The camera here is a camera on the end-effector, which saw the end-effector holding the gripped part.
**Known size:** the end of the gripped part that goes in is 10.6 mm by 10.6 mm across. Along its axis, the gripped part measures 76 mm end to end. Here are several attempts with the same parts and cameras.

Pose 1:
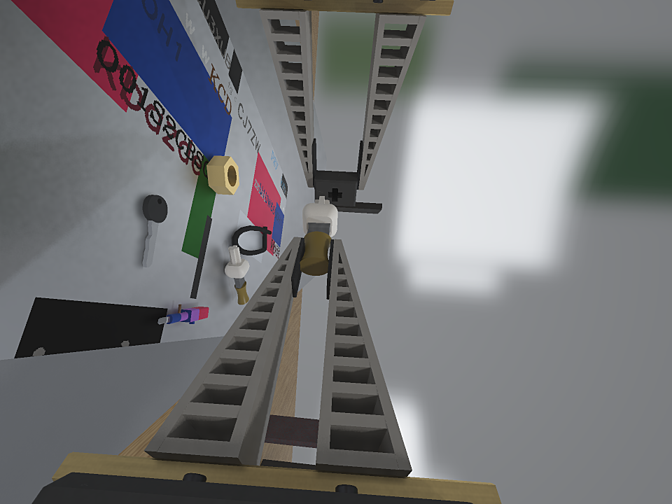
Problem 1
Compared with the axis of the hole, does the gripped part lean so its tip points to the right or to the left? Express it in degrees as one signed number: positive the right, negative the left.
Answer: -1.4

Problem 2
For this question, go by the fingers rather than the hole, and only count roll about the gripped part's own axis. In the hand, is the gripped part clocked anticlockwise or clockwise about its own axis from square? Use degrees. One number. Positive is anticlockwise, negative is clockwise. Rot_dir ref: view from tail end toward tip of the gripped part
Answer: 0.0

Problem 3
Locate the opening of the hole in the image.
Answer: (334, 195)

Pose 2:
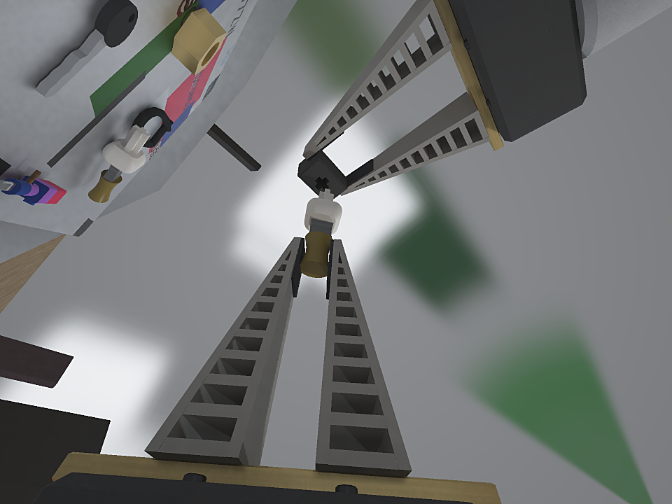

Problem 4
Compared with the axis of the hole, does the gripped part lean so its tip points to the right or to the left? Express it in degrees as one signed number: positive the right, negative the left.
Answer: 6.2

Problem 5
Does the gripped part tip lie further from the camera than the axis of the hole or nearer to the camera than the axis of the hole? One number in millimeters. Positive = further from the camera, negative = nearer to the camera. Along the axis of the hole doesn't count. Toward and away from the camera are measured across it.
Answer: 3.5

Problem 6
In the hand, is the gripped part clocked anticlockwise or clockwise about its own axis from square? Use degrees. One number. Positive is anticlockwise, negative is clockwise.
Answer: -10.7

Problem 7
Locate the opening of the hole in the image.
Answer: (321, 183)

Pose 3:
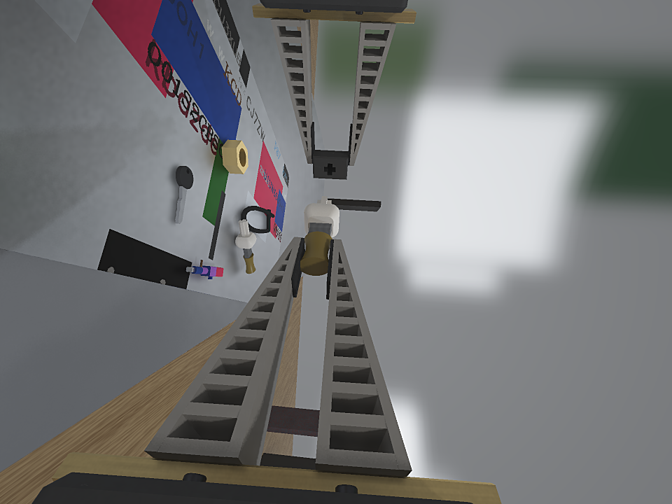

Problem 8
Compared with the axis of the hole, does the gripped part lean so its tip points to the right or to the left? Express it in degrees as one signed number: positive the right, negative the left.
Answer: 0.0

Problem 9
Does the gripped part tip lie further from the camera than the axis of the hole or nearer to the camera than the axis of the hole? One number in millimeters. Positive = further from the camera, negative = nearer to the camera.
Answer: 0.0

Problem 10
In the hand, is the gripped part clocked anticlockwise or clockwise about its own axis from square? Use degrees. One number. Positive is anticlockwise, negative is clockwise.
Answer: 0.0

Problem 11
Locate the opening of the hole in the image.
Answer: (329, 169)

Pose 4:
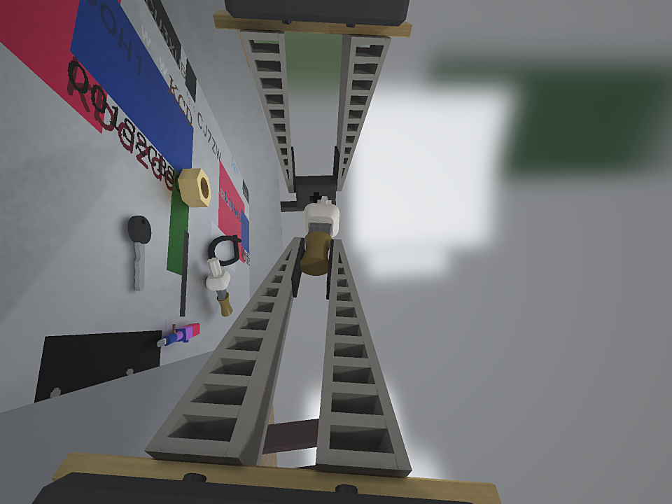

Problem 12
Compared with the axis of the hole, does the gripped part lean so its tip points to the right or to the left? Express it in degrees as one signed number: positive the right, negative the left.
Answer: 11.2

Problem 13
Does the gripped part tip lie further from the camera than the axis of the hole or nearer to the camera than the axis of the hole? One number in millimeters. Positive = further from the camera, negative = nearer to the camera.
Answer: -7.2

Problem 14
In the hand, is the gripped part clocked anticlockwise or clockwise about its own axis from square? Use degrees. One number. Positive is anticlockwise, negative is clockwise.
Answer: 0.0

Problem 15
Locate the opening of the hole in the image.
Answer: (316, 198)

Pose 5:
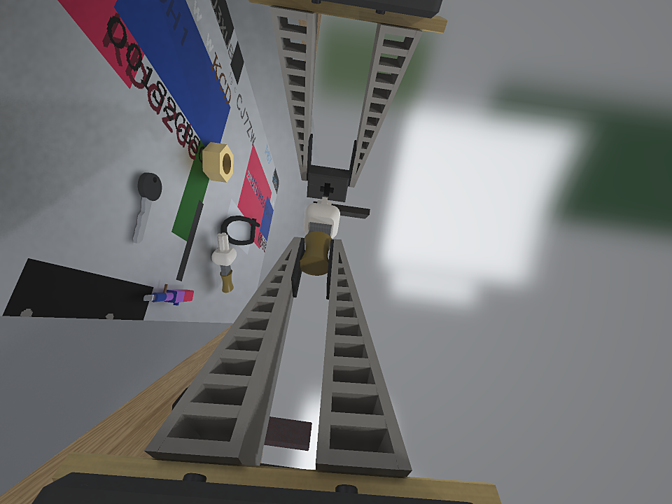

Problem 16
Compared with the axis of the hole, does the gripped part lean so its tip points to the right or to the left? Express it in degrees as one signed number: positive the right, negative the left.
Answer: 0.0

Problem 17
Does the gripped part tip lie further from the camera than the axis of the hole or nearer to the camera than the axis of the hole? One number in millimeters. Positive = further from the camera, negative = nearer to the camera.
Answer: 0.3

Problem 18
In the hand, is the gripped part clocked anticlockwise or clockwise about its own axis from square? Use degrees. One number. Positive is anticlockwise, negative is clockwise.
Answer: -5.2

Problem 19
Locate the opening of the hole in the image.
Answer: (326, 189)

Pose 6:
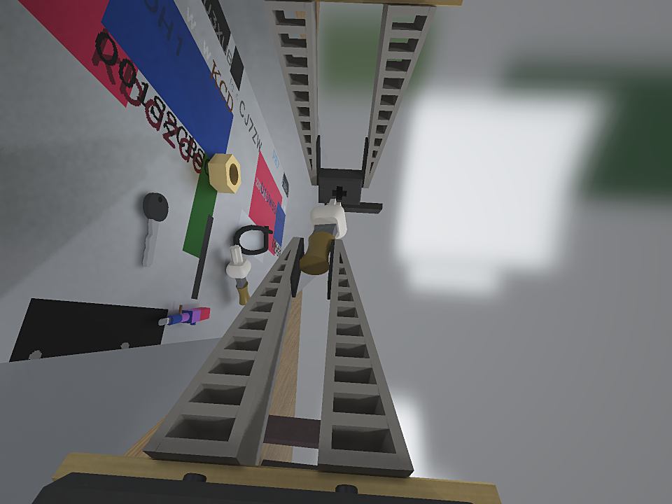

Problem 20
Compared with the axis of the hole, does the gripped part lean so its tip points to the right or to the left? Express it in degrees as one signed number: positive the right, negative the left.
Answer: 6.2

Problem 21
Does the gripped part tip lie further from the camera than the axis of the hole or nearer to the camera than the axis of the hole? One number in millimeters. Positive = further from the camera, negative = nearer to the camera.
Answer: 5.2

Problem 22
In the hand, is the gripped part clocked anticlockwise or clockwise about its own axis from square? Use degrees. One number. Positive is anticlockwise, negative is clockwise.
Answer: 10.8

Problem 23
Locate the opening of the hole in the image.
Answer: (339, 193)
